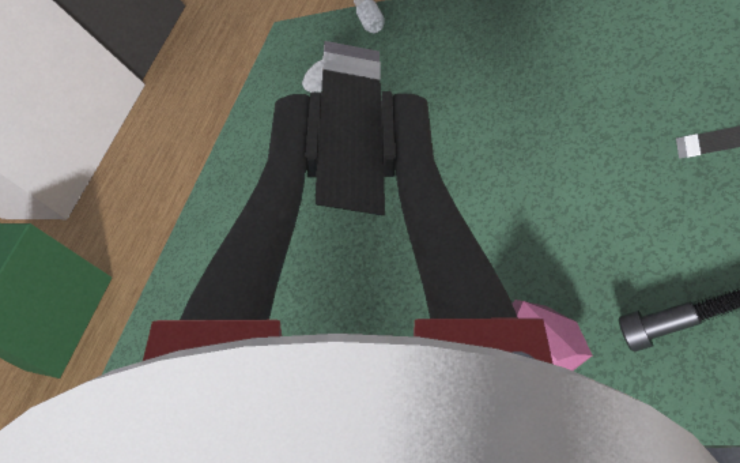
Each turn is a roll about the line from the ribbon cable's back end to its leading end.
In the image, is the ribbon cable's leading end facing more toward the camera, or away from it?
away

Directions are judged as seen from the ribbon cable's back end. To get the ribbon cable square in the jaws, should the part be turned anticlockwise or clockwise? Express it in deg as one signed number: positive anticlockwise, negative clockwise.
+14

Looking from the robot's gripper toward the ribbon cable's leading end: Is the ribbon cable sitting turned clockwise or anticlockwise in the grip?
clockwise

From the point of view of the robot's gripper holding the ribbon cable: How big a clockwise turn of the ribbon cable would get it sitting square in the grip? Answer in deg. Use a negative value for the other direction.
-14
